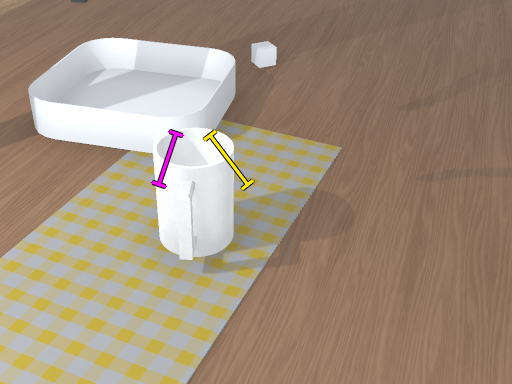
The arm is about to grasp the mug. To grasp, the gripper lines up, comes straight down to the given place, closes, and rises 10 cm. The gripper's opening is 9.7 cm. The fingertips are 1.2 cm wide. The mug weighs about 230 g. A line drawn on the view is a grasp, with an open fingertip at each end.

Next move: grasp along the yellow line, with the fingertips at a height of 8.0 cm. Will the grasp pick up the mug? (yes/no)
no
